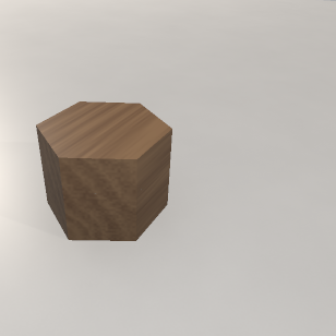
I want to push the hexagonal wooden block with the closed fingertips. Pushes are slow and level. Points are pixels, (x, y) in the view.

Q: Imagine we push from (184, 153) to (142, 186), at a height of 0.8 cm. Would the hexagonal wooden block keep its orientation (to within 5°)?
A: No
